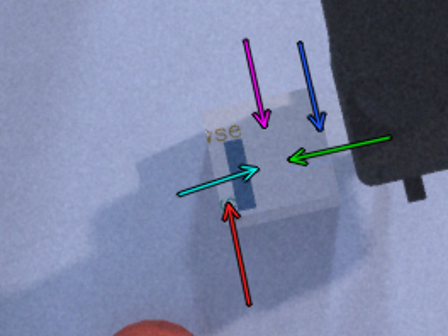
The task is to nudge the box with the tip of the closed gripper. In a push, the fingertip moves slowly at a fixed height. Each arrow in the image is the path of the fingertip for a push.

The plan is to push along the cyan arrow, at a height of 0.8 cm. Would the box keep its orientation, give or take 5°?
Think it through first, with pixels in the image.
The push goes from (179, 194) to (256, 169).
In the image, it goes mostly right.
The center of mass is at (272, 159). Projected to the push's height, it's at (273, 163).
The push's line passes through the center of mass.
Pushing right, through the center of mass, slides it with almost no turn.
Answer: Yes
